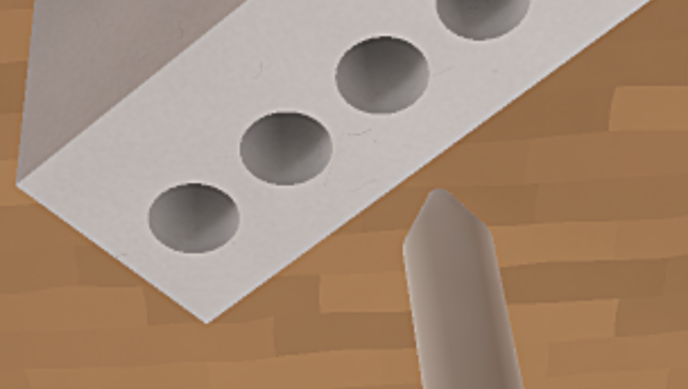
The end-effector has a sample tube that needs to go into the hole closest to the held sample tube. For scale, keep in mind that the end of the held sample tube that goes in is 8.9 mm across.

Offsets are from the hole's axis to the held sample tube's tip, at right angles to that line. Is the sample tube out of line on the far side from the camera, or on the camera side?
On the far side from the camera, 1 mm.
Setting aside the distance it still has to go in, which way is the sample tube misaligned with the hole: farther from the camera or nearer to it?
Farther
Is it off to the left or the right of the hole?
right
